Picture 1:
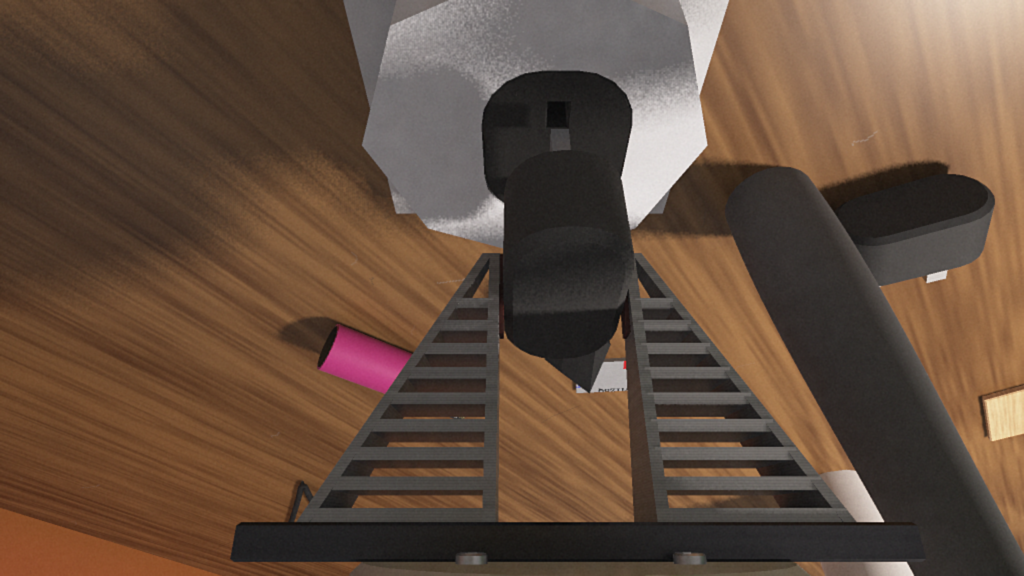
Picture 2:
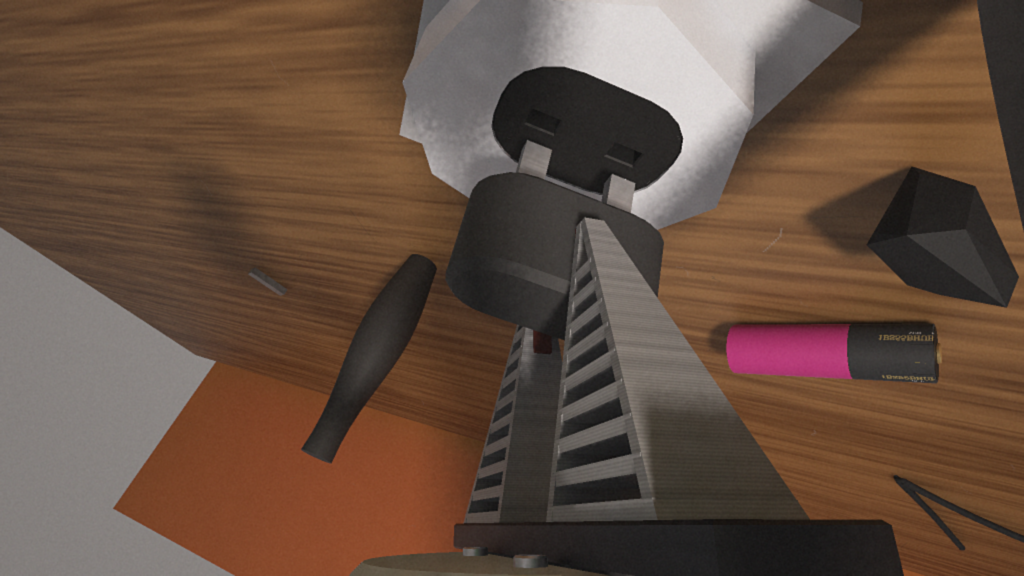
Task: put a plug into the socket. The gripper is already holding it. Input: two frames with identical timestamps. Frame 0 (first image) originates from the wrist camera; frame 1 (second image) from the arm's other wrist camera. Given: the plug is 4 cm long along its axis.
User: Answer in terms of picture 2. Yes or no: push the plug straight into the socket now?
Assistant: Yes. It's lined up and straight, so guide it straight in.
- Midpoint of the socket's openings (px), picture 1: (554, 152)
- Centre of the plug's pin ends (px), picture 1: (556, 174)
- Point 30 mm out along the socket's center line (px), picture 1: (560, 240)
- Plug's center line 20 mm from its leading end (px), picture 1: (559, 235)
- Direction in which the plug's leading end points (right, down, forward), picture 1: [0.00, -0.81, 0.59]
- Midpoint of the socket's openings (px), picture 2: (584, 139)
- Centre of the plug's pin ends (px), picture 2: (579, 165)
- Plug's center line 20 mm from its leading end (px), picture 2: (564, 233)
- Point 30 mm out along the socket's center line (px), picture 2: (563, 239)
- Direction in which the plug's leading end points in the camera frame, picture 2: [0.22, -0.87, 0.44]
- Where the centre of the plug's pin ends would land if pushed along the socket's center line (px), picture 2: (584, 139)
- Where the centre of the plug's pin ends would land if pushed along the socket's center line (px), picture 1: (554, 152)
